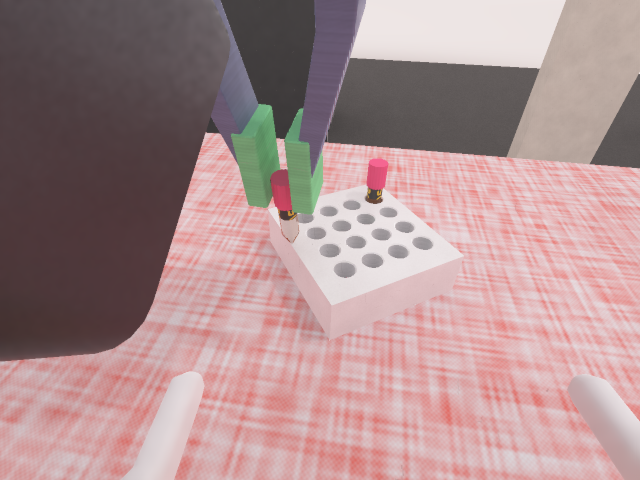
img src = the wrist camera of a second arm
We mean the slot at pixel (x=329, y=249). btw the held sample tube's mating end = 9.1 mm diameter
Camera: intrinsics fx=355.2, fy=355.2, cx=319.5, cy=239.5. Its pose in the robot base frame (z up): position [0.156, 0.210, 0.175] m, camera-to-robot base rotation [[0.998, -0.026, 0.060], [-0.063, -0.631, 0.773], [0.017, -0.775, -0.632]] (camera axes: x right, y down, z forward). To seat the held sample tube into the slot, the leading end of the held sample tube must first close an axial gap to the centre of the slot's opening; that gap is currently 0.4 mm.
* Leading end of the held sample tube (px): (291, 241)
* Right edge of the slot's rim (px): (340, 249)
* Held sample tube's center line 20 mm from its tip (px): (288, 215)
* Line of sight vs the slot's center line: 49°
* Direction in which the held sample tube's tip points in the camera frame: [0.02, 0.64, 0.77]
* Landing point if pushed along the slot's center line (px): (291, 242)
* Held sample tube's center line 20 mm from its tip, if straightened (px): (290, 210)
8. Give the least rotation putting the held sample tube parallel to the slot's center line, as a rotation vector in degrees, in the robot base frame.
[-11, 3, 0]
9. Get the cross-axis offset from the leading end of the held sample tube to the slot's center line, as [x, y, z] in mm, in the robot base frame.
[19.6, -6.9, 0.0]
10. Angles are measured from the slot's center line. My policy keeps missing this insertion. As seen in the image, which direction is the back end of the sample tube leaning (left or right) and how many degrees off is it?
Left, 3 degrees
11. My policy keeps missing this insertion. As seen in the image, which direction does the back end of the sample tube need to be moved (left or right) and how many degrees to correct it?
Right, 3 degrees
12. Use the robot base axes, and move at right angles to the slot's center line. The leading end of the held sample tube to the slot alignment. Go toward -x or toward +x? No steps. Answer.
+x
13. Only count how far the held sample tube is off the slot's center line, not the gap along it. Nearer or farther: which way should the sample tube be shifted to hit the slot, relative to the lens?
Nearer
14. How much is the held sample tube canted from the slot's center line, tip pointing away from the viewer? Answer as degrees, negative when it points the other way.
11
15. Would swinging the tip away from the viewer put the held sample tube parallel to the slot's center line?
No
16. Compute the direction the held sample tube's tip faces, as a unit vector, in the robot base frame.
[0.05, 0.19, -0.98]
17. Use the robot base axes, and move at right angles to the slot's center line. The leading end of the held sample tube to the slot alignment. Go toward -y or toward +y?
-y
